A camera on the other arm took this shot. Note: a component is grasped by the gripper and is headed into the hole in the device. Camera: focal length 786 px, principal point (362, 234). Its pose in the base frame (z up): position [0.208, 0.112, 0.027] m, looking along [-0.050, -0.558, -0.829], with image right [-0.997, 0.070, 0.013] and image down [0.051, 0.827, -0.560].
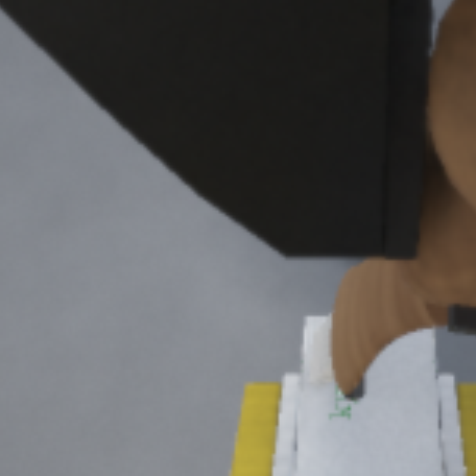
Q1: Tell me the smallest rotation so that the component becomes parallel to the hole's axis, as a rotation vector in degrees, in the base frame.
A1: [26, 14, 3]
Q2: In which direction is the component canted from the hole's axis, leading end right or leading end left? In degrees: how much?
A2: 14° left
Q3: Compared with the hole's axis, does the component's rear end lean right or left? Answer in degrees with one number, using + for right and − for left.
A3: 14
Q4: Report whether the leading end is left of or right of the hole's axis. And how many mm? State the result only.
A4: 5 mm left
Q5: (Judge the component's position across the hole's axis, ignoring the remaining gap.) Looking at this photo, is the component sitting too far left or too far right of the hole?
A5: It's sitting too far left.
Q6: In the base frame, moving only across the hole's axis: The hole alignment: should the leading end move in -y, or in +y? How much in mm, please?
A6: 1 mm +y
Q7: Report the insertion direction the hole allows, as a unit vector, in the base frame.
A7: [0.00, 0.23, -0.97]
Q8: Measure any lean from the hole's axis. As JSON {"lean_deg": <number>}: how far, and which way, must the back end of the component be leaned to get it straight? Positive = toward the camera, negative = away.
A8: {"lean_deg": -26}
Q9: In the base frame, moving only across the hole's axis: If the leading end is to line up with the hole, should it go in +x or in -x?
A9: -x
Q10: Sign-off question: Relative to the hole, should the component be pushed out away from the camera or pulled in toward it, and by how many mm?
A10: In toward the camera, 1 mm
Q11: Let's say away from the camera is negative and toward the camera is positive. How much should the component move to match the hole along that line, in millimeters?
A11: +1 mm
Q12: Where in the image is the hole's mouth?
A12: (353, 372)
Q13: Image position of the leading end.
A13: (319, 359)
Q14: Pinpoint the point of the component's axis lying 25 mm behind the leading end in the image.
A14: (370, 309)
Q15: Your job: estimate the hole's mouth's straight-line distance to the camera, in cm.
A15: 11.0 cm
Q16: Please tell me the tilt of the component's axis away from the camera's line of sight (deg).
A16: 18
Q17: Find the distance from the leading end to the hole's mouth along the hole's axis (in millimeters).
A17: 2
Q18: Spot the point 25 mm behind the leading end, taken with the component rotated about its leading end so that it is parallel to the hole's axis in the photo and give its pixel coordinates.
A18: (310, 223)
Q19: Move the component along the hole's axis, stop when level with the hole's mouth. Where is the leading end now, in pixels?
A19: (320, 367)
